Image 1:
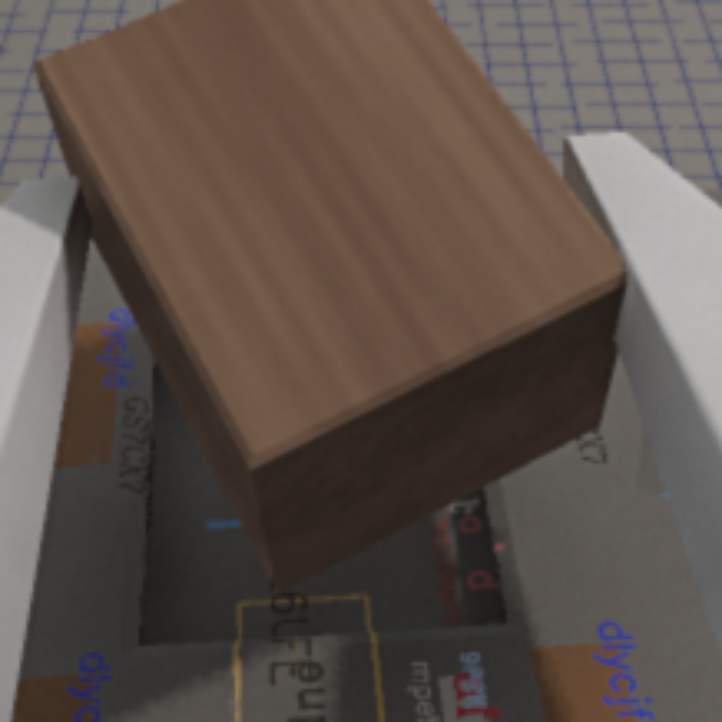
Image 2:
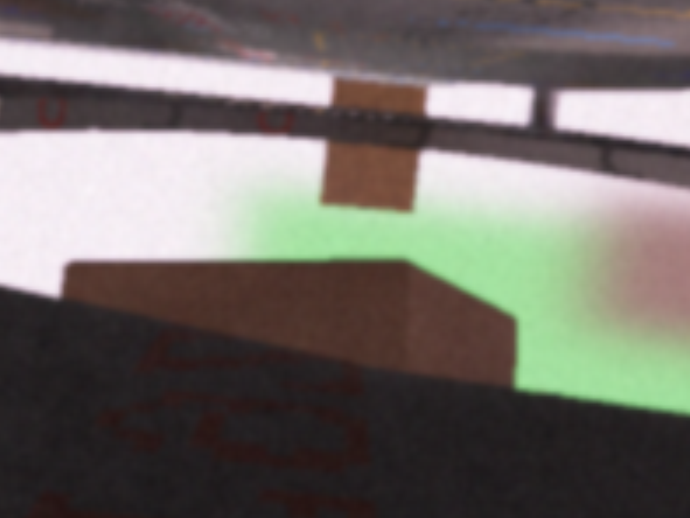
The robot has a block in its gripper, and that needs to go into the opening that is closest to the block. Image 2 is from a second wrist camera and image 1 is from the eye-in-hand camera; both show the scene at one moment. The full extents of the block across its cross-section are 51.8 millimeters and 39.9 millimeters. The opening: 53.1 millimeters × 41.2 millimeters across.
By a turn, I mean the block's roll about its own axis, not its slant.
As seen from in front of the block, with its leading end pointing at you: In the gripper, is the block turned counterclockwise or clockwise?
Clockwise
